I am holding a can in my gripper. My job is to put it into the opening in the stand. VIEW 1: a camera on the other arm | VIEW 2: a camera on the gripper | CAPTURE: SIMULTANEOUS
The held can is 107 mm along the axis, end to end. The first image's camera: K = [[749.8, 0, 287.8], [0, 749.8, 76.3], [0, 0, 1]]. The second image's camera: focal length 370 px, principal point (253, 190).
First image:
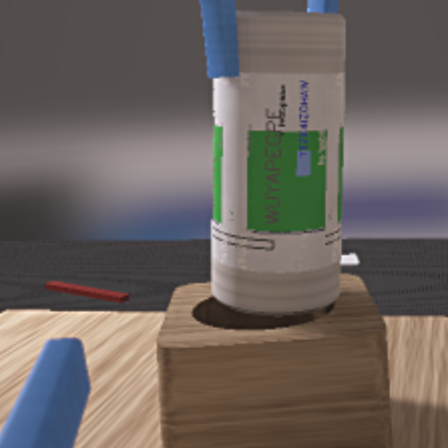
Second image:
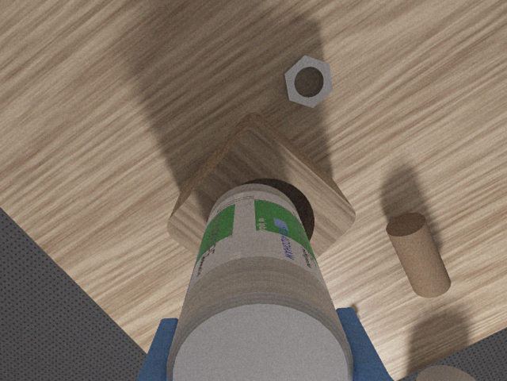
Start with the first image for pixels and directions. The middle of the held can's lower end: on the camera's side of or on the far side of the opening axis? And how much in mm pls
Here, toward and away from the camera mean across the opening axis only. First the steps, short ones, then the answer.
The first image: leading end at (276, 294), opening at (263, 306)
The second image: leading end at (253, 226), opening at (265, 225)
Let g be the gap along the axis, d the offset away from the first image's camera, and s the offset to the right in the first image
s ≈ 5.0 mm
In the first image it looks 4.0 mm out along the axis: 0.96 g + 0.29 d = 4.0
In the second image it looks -6.2 mm across the axis (right is positive): -0.76 d - 0.65 s = -6.2
Solving: g = 3.0 mm, d = 3.9 mm
Answer: Far side, 3.9 mm
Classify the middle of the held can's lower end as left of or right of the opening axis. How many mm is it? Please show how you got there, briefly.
Leading end at (276, 294), opening at (263, 306)
Gap along the axis ≈ 3.1 mm
Pushed straight in, it lands at (276, 302)
Its miss has a component of 13.3 px right
Scale that way ≈ 2.64 px/mm
Offset = 13.3 / 2.64 = 5.0 mm
Answer: Right, 5.0 mm
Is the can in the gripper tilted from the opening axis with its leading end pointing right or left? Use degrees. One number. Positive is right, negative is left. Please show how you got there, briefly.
Leading end at (276, 294)
50 mm back along its center line: (278, 164)
If it were straight, that would be at (269, 163)
The difference has a component of 8.7 px right
At about 2.63 px/mm, that's 8.7 / 2.63 = 3.3 mm
Its rear end leans asin(3.3 / 50) = 4° that way, so its leading end points left
Answer: -4
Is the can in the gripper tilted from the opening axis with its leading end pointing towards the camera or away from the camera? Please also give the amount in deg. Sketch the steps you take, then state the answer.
If it were straight, the can would be seen about 74° from end-on
It's seen about 71° from end-on
Its rear end leans 74 - 71 = 3° towards the camera, so its leading end points away from the camera
Answer: Away, 3°
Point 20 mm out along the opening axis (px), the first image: (260, 253)
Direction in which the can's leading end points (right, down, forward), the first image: [-0.02, 1.00, 0.05]
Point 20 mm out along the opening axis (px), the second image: (267, 243)
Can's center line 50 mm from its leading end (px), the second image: (255, 272)
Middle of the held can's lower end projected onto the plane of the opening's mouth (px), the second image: (253, 224)
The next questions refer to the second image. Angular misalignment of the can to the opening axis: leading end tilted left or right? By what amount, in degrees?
0°
